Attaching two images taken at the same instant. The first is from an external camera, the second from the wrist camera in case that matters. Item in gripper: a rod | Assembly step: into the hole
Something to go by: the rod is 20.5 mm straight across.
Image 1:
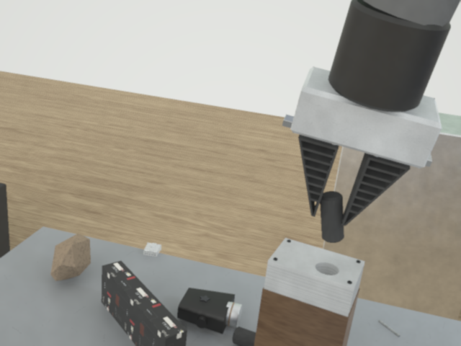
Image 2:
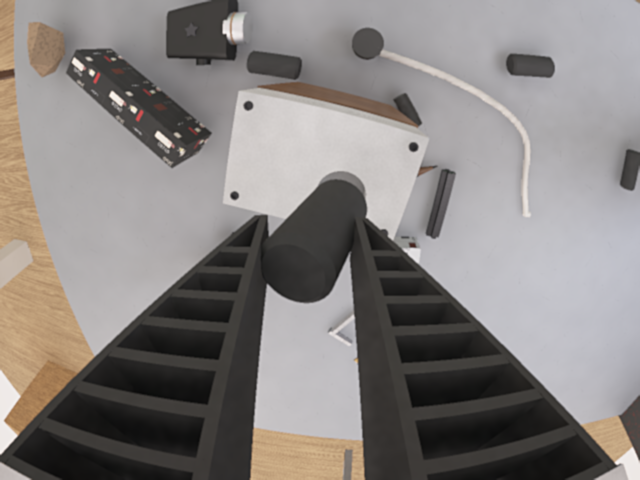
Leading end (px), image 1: (333, 238)
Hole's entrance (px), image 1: (327, 268)
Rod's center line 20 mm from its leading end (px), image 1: (332, 219)
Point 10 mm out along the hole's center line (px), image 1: (329, 259)
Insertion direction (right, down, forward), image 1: [-0.10, 0.93, 0.36]
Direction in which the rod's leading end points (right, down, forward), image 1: [0.11, 0.94, 0.33]
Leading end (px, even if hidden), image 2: (339, 205)
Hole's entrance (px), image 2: (341, 195)
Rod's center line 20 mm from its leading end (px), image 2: (323, 229)
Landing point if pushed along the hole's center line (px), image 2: (342, 180)
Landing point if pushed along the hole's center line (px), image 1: (327, 265)
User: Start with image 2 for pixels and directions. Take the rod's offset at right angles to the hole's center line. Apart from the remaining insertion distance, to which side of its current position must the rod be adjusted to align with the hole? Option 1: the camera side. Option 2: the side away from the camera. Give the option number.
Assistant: 2
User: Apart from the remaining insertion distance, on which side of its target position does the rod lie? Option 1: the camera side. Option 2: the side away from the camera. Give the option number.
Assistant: 1
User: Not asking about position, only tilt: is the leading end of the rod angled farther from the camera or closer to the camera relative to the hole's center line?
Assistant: Closer
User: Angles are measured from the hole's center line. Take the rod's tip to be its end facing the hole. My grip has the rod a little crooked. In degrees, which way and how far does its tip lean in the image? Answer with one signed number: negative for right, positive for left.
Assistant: -12°
